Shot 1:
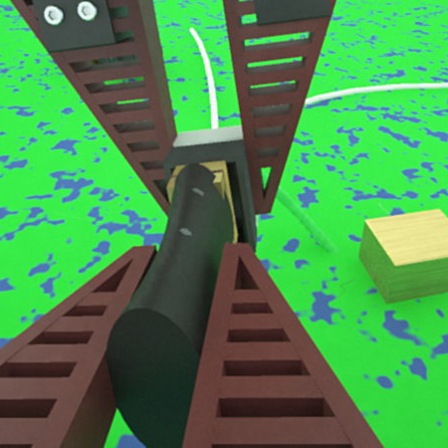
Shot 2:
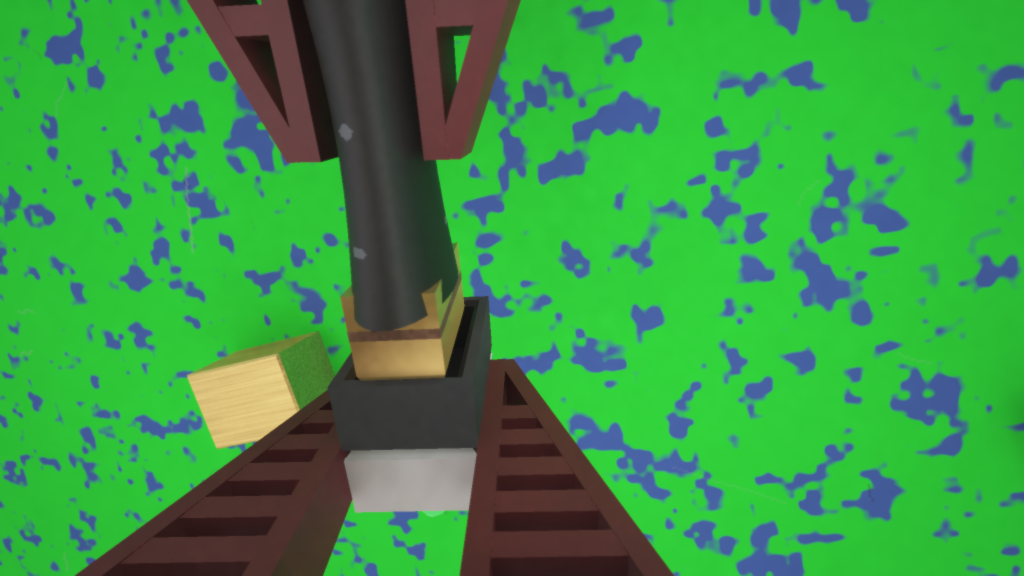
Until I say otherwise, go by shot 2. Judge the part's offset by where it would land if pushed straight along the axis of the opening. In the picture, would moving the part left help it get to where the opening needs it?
No

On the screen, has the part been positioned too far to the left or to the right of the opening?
It has been positioned too far to the left.

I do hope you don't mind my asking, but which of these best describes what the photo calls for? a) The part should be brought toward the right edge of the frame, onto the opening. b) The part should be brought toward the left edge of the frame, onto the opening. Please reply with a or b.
a

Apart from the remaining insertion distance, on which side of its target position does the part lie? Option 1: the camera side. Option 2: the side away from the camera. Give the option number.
1

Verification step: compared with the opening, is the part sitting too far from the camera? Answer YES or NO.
NO

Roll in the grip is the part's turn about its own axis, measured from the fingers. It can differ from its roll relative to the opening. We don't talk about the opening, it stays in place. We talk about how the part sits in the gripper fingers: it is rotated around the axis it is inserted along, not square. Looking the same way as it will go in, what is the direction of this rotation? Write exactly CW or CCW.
CCW
